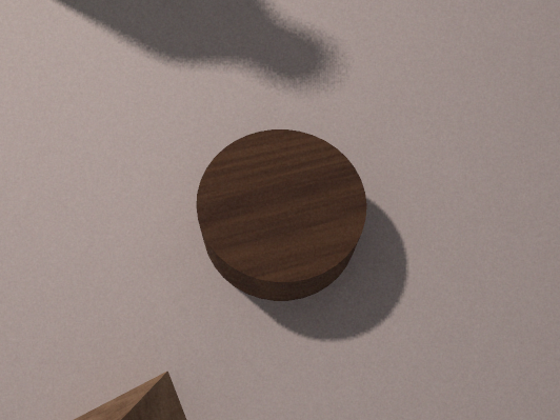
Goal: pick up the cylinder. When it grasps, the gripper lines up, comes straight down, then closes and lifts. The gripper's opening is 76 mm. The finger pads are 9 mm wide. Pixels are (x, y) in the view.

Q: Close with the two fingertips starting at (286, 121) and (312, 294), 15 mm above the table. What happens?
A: It's held firmly, and lifts cleanly.
